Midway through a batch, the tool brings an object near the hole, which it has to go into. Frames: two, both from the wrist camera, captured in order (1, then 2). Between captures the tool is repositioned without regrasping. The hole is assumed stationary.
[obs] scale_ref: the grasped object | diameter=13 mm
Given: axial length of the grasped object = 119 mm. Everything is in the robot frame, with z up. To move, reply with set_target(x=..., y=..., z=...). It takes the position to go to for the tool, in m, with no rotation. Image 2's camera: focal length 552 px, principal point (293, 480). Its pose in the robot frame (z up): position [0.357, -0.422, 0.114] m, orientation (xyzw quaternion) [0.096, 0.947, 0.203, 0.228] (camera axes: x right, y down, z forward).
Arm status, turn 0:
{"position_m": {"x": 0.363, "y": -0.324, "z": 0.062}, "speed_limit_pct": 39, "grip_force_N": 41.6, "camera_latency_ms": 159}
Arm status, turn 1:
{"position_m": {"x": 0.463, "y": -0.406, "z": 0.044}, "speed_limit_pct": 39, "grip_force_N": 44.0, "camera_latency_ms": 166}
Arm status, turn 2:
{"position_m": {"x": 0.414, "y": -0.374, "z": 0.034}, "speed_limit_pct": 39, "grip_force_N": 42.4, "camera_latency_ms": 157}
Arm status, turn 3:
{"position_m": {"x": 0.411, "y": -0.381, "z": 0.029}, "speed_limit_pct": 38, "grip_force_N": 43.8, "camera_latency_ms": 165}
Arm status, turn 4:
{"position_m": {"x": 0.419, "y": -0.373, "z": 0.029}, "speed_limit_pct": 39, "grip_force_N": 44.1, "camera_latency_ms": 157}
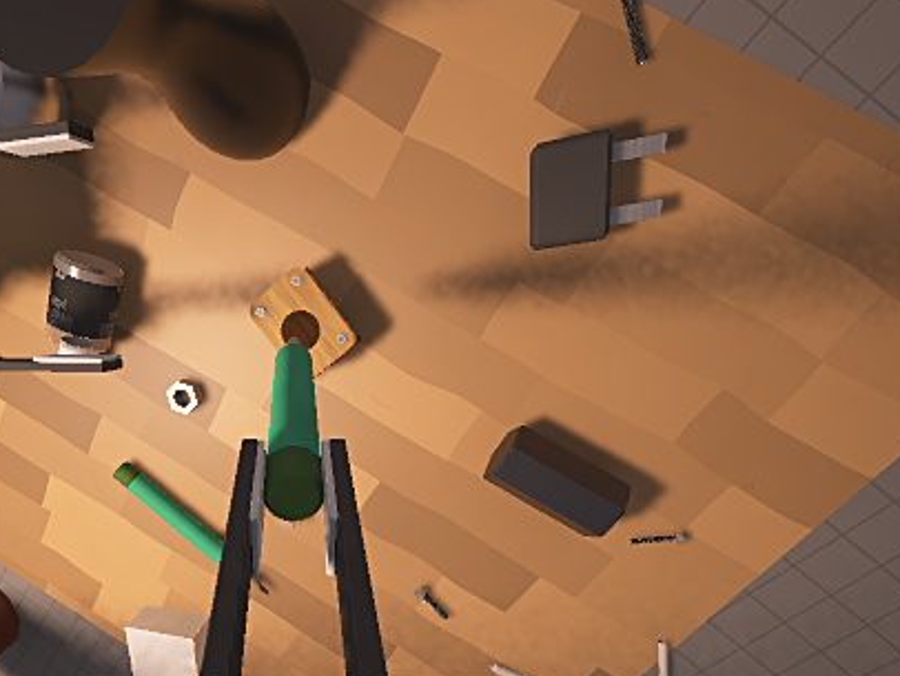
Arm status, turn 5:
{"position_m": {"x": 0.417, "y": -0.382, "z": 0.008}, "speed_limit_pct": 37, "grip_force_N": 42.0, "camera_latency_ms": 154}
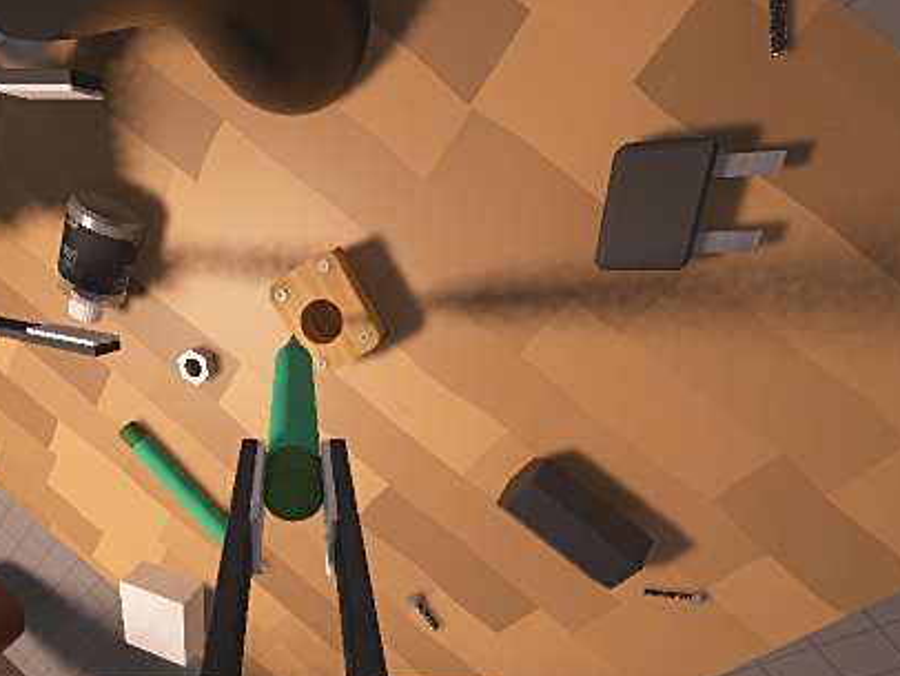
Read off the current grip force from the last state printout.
42.0 N
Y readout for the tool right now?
-0.382
